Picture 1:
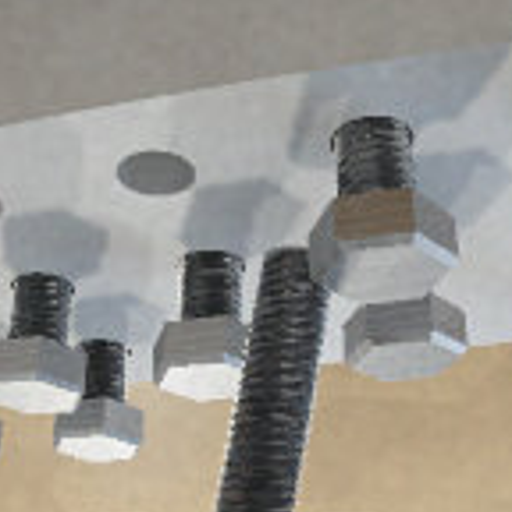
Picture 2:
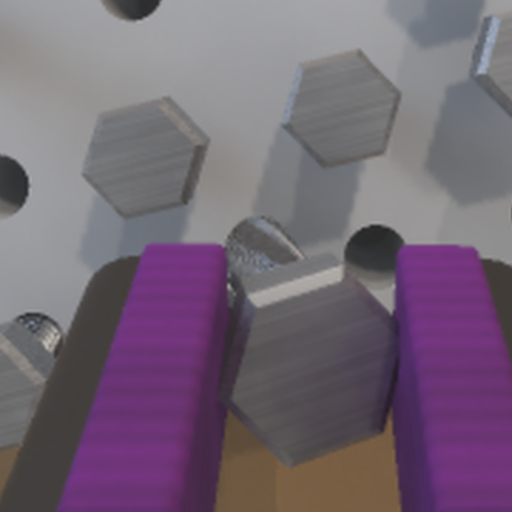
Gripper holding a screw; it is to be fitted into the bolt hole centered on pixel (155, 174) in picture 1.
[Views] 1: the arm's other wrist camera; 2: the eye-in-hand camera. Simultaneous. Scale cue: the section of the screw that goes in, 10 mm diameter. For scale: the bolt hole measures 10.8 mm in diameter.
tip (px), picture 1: (299, 262)
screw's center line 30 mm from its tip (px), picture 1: (259, 481)
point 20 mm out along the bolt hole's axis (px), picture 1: (148, 307)
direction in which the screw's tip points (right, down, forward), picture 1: [0.18, -0.86, 0.47]
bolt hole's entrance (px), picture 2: (376, 257)
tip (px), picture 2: (256, 247)
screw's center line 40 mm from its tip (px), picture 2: (300, 334)
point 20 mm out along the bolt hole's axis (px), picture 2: (387, 294)
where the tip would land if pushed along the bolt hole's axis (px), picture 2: (262, 230)
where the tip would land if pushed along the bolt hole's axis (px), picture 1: (296, 191)
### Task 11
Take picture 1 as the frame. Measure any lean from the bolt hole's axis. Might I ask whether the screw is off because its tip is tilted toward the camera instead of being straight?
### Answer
Yes
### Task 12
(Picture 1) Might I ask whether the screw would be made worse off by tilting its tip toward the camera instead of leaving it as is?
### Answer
Yes
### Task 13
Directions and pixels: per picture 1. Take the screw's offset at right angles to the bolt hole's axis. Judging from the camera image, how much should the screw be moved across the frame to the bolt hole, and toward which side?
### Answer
19 mm toward the left
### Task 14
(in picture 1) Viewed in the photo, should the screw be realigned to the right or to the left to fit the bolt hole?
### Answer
Left
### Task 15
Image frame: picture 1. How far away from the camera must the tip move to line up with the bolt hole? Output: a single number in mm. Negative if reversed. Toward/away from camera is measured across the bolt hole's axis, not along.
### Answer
-4
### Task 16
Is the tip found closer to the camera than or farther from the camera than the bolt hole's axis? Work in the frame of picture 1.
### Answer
farther
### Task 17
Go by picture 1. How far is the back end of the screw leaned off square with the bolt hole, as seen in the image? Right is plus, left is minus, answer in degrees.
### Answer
-11°
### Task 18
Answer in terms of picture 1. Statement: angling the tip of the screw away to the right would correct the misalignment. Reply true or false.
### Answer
false
